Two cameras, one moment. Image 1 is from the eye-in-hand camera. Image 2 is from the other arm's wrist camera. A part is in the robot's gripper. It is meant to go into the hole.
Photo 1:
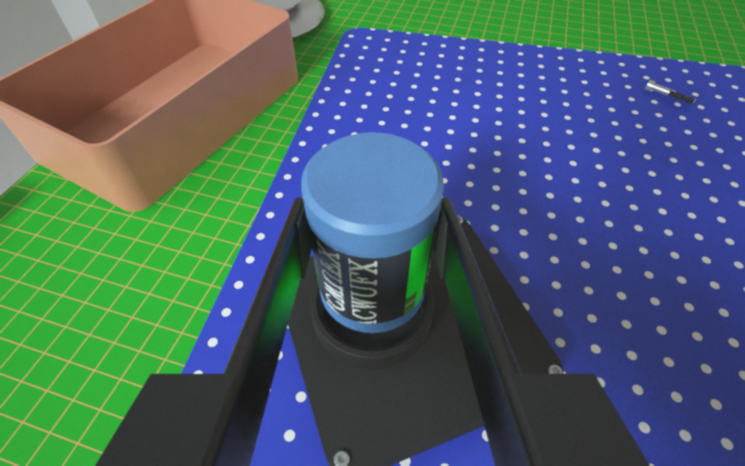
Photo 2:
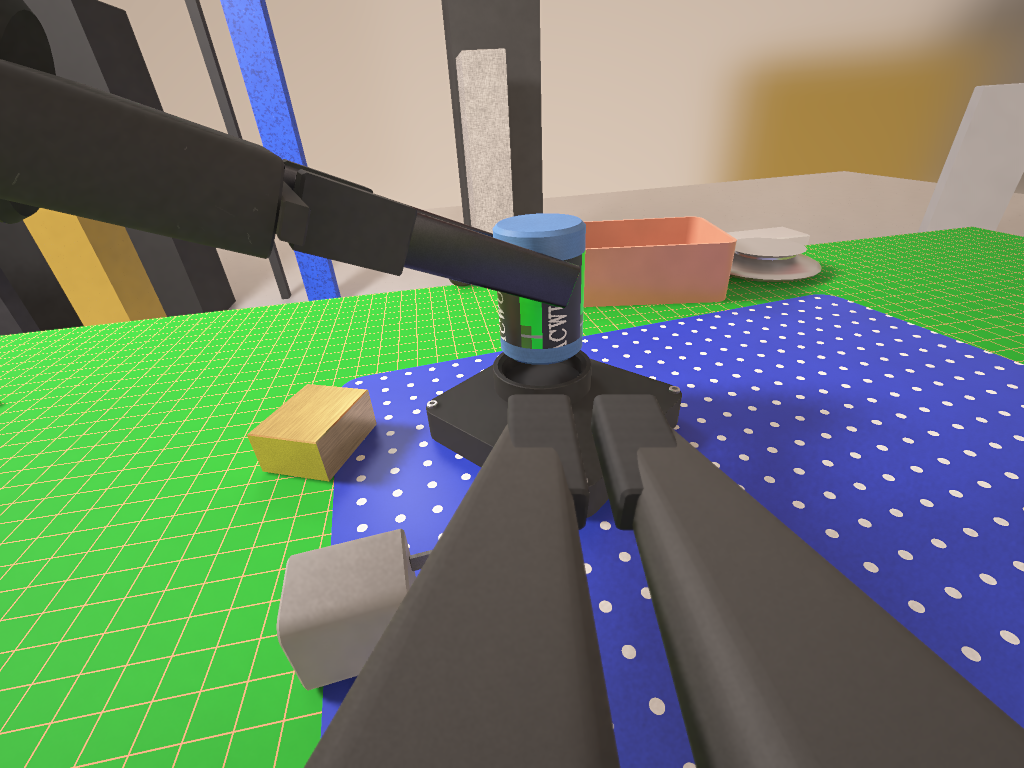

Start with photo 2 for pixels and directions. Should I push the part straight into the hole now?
Yes. It's lined up and straight, so push it straight in.
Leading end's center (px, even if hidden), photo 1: (372, 286)
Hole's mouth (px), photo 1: (372, 298)
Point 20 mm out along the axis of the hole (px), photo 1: (372, 272)
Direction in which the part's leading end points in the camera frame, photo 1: [0.00, 0.62, 0.79]
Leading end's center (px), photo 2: (541, 347)
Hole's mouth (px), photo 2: (541, 362)
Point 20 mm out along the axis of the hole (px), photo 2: (541, 329)
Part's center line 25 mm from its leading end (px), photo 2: (540, 302)
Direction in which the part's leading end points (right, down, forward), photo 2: [0.06, 0.86, 0.51]
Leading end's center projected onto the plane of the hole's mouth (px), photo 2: (541, 363)
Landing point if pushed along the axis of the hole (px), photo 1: (372, 298)
